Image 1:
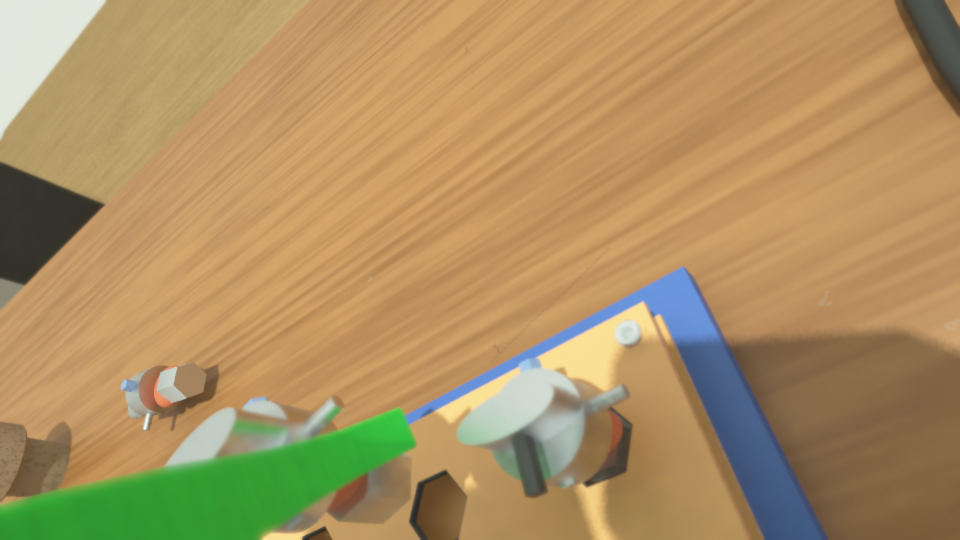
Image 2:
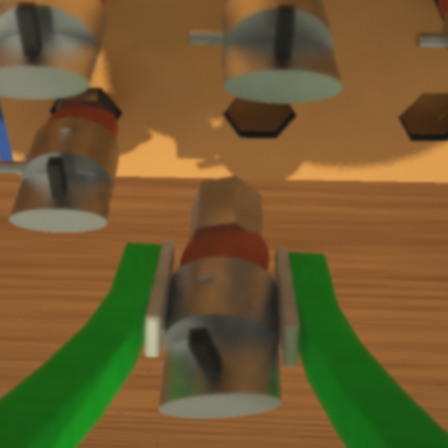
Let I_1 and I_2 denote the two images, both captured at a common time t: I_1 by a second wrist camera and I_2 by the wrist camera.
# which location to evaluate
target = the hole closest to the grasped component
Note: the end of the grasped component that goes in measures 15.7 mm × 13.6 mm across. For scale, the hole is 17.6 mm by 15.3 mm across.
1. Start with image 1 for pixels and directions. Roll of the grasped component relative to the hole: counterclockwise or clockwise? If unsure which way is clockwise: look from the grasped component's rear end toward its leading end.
counterclockwise
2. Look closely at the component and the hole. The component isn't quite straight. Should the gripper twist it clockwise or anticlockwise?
clockwise
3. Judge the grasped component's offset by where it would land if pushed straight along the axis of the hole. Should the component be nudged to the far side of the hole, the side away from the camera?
Yes
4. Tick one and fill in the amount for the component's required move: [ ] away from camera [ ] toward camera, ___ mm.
Away from camera, 7 mm
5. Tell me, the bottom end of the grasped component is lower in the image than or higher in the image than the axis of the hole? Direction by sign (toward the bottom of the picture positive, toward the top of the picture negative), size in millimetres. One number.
-4
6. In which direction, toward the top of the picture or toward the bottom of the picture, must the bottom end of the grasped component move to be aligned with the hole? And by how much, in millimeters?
down, 4 mm
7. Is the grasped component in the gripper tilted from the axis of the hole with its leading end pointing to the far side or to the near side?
far side
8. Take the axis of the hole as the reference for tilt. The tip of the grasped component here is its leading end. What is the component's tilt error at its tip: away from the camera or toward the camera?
The tip is off by 3° away from the camera.
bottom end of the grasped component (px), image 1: (386, 482)
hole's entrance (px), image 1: (437, 509)
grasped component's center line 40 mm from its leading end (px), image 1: (209, 458)
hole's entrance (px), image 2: (259, 115)
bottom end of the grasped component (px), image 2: (226, 198)
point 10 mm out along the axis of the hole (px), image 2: (262, 143)
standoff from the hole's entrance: 26 mm
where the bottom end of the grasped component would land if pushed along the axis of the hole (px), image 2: (225, 118)
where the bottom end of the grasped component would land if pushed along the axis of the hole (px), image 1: (463, 492)
